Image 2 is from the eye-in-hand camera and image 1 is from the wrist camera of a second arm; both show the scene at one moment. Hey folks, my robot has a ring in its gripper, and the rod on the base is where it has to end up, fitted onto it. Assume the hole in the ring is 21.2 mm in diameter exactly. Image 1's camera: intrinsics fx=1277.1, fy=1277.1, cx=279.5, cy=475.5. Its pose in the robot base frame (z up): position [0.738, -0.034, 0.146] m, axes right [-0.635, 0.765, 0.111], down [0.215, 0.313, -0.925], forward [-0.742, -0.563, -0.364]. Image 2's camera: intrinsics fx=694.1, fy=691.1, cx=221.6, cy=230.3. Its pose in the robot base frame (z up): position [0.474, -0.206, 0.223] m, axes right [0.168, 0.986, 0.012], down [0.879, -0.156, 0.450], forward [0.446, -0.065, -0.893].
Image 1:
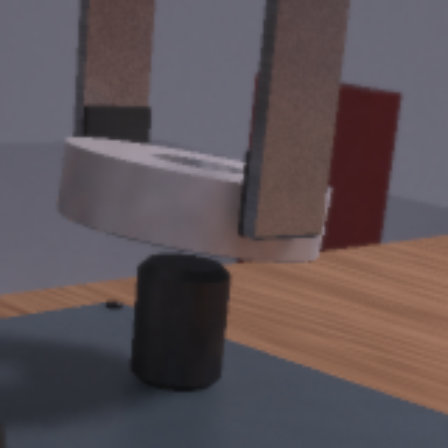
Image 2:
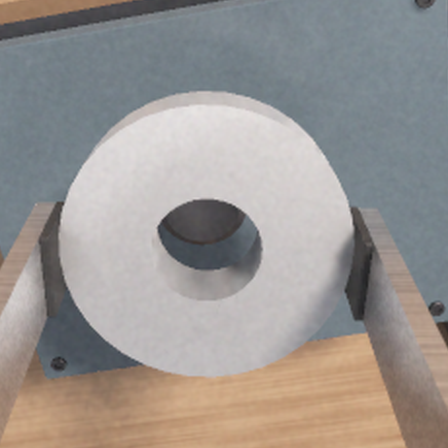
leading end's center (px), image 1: (188, 232)
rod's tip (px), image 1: (185, 262)
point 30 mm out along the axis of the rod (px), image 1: (197, 119)
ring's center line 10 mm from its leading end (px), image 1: (196, 185)
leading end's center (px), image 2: (207, 224)
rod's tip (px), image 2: (201, 208)
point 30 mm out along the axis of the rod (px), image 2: (199, 278)
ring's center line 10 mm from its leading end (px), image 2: (207, 242)
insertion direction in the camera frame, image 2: [-0.01, -0.45, 0.89]
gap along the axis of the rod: 6.8 mm
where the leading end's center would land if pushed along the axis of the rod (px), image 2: (207, 211)
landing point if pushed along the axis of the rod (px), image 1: (186, 263)
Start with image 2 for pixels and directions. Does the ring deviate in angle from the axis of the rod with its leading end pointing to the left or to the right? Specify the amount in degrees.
0°
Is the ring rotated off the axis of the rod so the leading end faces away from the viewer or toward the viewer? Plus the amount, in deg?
6° away
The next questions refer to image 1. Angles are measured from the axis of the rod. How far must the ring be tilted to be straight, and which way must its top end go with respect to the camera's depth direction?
3 degrees, top end toward the camera
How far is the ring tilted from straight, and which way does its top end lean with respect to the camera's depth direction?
3 degrees, top end away from the camera
